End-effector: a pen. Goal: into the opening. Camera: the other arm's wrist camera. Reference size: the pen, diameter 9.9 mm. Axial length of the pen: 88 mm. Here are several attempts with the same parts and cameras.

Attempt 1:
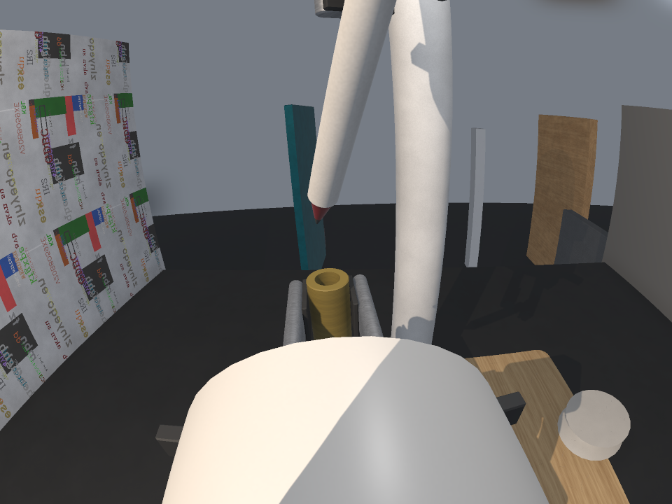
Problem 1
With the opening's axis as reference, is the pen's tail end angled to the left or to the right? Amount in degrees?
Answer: 10.9 deg right
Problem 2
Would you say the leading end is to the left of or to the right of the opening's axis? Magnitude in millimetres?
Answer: 2.0 mm left
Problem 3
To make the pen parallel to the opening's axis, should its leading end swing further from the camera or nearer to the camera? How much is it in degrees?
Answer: 32.4 deg nearer
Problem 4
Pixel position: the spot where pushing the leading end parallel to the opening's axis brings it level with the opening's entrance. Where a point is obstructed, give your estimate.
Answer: x=323, y=292
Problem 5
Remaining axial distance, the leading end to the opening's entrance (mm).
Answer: 29.5 mm

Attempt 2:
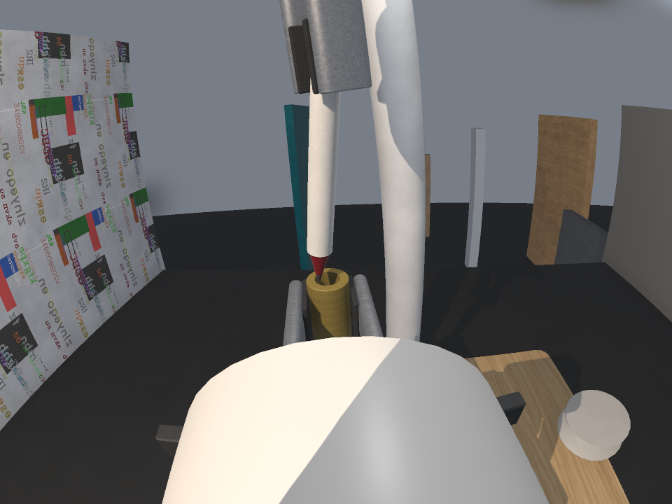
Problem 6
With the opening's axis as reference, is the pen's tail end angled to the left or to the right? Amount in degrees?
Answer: 6.1 deg right
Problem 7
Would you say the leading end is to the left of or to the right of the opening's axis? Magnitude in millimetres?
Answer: 3.6 mm left
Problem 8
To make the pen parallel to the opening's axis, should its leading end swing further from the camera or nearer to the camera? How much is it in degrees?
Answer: 5.3 deg nearer
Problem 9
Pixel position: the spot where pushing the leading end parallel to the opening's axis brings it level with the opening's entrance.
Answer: x=318, y=280
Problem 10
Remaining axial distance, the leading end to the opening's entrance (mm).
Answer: 0.2 mm

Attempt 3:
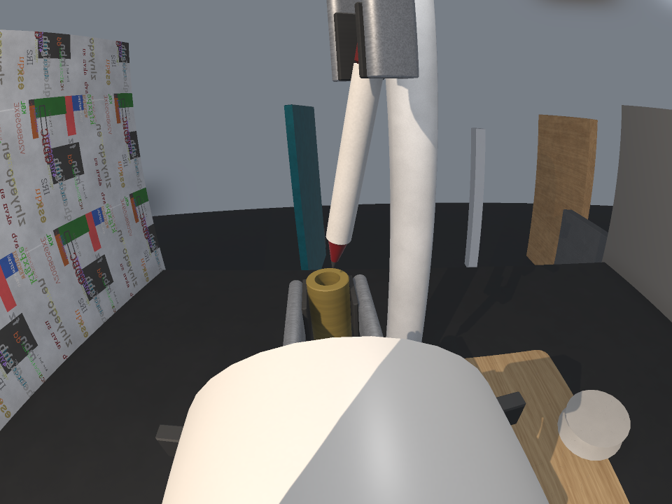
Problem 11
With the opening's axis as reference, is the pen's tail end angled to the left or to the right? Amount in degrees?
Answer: 11.5 deg right
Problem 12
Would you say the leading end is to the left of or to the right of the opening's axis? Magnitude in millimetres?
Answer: 2.8 mm right
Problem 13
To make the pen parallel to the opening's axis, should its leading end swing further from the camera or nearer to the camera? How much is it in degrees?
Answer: 8.7 deg nearer
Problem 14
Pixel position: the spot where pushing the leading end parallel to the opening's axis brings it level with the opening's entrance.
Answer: x=334, y=277
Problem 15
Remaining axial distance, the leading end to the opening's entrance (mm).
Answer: 4.8 mm

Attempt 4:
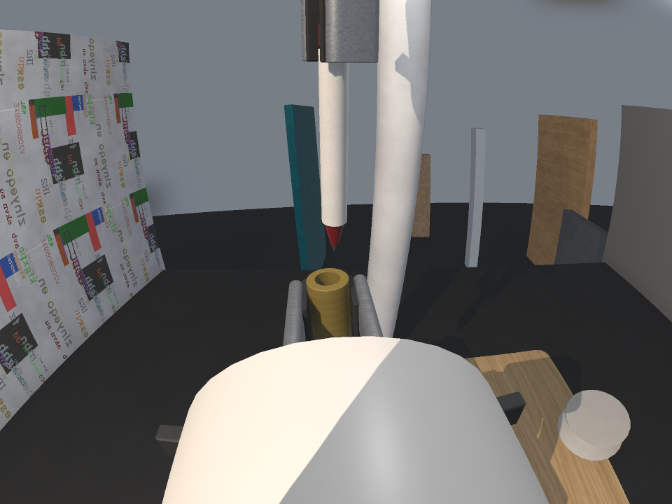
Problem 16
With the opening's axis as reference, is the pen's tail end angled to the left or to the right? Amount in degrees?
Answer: 3.1 deg right
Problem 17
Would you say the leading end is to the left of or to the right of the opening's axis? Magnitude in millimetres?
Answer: 3.9 mm right
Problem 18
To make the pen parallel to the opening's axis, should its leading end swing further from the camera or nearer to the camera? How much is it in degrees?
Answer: 7.9 deg nearer
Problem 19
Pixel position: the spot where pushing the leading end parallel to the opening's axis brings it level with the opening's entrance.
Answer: x=336, y=271
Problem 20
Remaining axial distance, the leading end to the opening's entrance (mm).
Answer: 9.9 mm

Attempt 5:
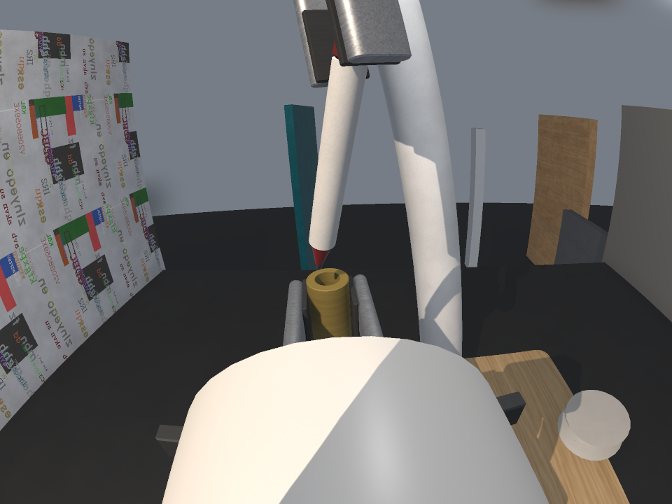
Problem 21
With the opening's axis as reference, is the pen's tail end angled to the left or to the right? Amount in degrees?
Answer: 10.1 deg right
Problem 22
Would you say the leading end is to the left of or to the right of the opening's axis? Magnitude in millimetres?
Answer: 3.4 mm left
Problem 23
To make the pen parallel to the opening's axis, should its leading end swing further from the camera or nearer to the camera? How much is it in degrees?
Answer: 16.0 deg nearer
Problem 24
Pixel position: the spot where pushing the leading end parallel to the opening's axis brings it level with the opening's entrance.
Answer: x=319, y=284
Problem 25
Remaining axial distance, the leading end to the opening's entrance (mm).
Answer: 7.2 mm

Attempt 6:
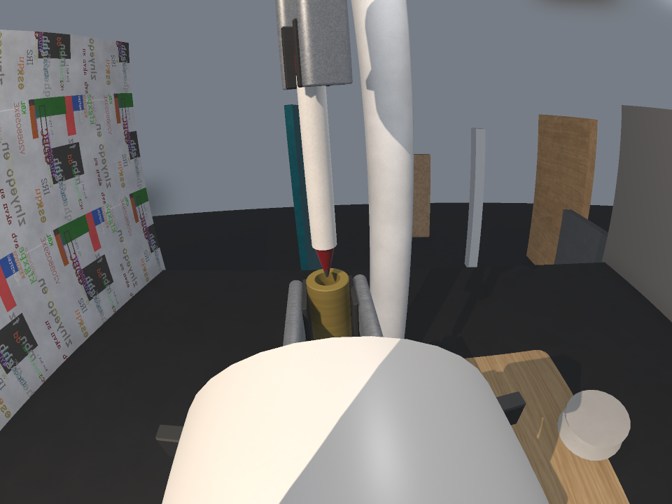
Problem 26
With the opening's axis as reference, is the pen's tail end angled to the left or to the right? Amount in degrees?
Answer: 0.0 deg
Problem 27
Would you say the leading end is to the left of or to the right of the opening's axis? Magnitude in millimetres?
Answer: 0.0 mm
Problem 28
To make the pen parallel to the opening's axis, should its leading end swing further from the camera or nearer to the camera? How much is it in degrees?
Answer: 0.0 deg
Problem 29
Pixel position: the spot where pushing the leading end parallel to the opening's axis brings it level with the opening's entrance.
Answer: x=327, y=278
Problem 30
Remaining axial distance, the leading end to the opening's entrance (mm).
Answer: 1.0 mm

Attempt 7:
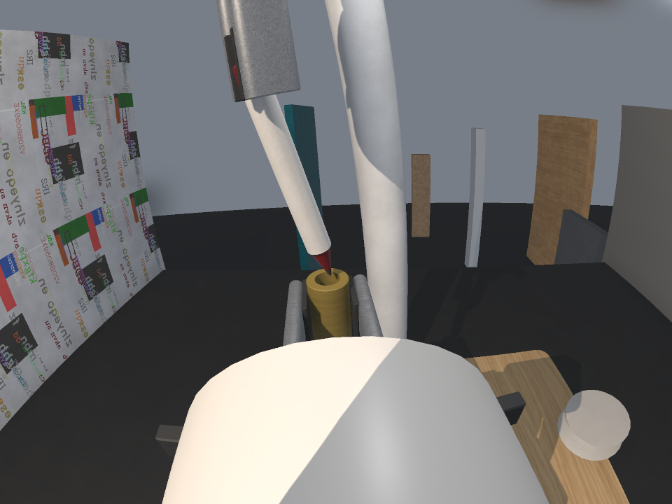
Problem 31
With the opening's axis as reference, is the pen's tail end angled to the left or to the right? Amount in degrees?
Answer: 13.7 deg left
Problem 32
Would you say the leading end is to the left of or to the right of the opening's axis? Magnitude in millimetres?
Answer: 1.4 mm right
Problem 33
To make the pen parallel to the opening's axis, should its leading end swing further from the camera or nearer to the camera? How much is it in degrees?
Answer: 7.2 deg nearer
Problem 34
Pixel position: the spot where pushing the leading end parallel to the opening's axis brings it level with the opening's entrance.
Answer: x=330, y=278
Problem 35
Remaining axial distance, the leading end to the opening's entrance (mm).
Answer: 1.7 mm

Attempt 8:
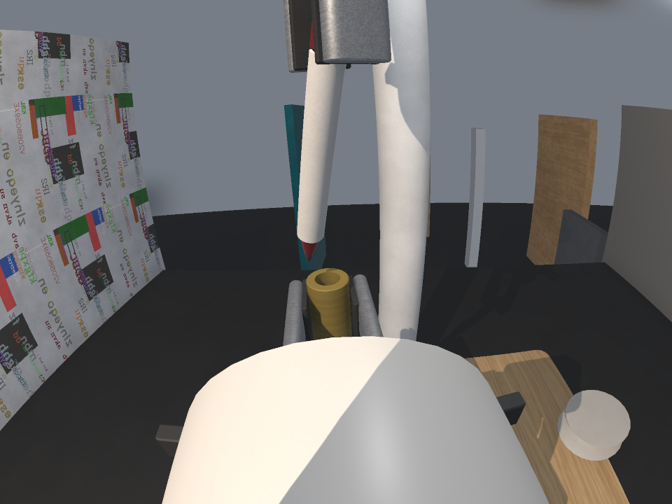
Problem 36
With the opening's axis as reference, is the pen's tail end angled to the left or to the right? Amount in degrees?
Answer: 8.1 deg right
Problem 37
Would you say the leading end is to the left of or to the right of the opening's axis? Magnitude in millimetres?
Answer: 7.0 mm left
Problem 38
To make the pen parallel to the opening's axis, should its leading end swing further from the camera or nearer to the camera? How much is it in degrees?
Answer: 20.0 deg nearer
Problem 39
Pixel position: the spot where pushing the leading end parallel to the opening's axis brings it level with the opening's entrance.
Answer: x=310, y=283
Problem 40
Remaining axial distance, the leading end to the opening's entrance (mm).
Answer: 10.6 mm
